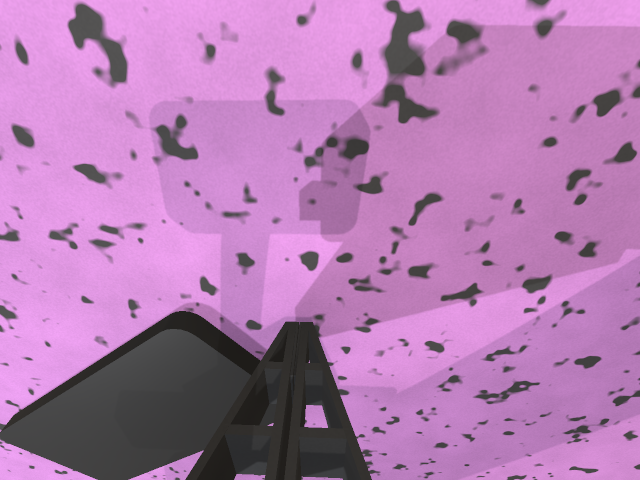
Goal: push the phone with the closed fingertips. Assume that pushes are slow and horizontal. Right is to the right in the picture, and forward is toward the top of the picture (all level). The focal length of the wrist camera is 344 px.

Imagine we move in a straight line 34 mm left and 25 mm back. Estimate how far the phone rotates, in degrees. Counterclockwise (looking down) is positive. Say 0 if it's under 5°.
0

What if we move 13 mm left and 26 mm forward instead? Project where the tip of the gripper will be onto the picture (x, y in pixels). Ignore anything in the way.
(259, 286)

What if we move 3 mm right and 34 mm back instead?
(308, 387)

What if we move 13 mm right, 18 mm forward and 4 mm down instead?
(333, 295)
